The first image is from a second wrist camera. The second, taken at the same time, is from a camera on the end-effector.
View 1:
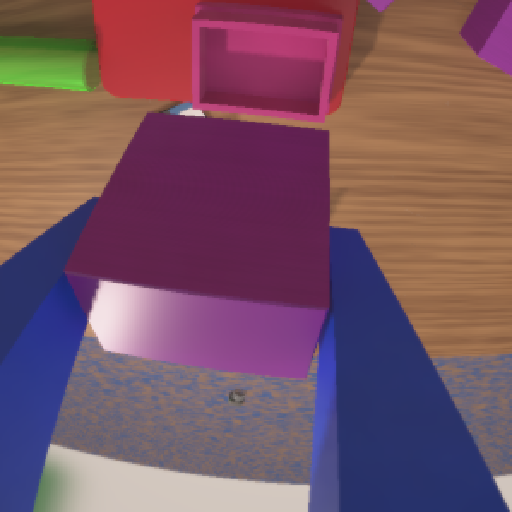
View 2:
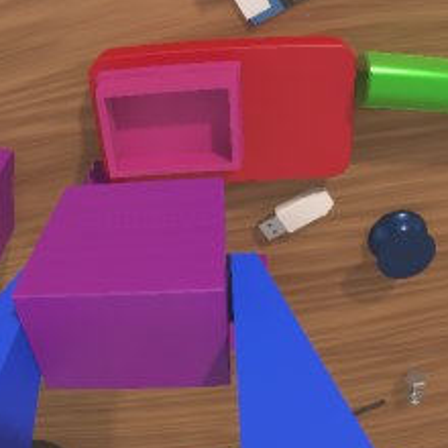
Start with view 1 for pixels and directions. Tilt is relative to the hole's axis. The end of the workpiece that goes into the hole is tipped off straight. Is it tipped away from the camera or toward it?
toward
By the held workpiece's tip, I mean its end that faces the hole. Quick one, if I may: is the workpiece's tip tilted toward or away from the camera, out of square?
Toward
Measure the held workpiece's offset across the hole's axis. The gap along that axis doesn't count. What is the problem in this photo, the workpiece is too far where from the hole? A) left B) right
B
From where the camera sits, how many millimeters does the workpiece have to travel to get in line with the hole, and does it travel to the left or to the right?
1.4 mm, to the left
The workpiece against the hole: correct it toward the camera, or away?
away
